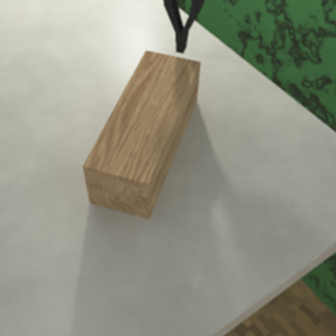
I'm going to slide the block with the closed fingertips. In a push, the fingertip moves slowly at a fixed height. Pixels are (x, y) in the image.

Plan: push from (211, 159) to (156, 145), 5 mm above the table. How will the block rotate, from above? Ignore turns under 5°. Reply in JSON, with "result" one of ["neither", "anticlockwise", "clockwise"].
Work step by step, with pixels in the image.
In the image, it goes mostly left.
The center of mass is at (147, 129). Projected to the push's height, it's at (147, 144).
The push's line passes through the center of mass.
Pushing left, through the center of mass, slides it with almost no turn.
Answer: {"result": "neither"}
